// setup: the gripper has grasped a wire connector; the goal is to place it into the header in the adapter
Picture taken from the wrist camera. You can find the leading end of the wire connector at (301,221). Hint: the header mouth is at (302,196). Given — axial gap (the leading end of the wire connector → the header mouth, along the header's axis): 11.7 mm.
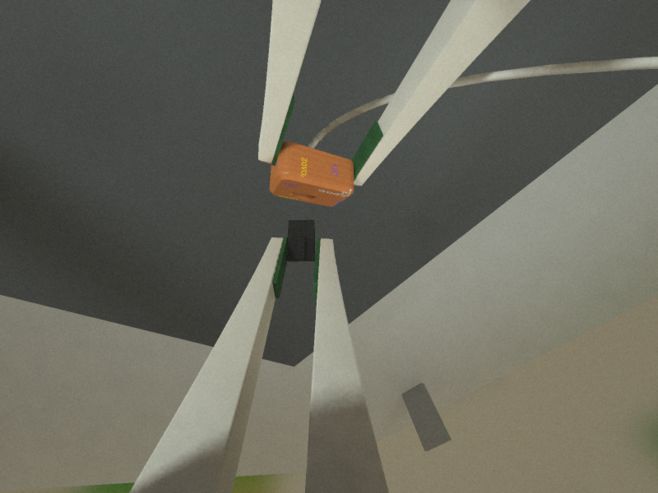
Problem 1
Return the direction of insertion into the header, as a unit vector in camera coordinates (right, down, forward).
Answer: [0.02, -0.98, 0.21]

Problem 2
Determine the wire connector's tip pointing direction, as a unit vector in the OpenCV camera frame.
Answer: [-0.02, -0.98, 0.21]

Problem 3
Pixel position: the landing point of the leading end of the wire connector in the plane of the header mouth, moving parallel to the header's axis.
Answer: (302,198)

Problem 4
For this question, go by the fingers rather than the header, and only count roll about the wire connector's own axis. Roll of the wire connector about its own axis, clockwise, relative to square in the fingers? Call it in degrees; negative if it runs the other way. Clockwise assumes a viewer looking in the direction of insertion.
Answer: 0.0

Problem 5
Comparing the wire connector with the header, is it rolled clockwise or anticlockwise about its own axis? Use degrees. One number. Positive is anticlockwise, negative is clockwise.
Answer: 25.2

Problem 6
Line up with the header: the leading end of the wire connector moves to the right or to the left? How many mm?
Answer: 0 mm

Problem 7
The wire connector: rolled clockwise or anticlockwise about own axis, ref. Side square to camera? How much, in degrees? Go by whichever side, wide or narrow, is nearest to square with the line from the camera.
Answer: 5.7 degrees anticlockwise
